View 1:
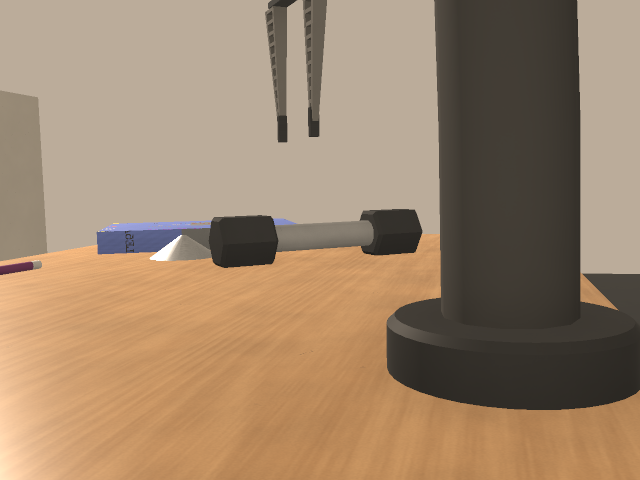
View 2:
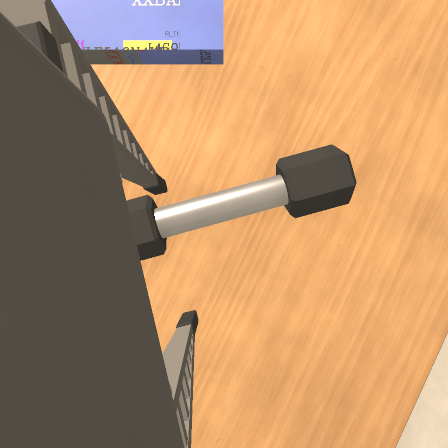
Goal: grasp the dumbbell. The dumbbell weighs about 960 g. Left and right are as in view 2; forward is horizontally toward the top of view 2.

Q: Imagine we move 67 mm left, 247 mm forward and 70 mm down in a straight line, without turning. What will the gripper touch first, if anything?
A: Nothing
